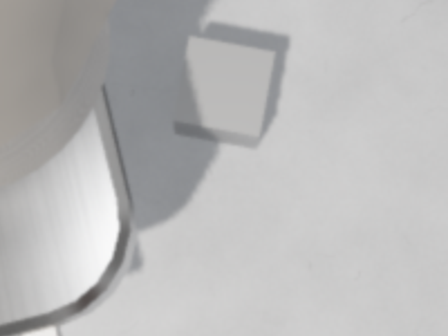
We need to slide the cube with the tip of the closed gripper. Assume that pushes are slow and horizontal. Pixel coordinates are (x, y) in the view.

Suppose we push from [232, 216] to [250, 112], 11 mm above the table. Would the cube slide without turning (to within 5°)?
No
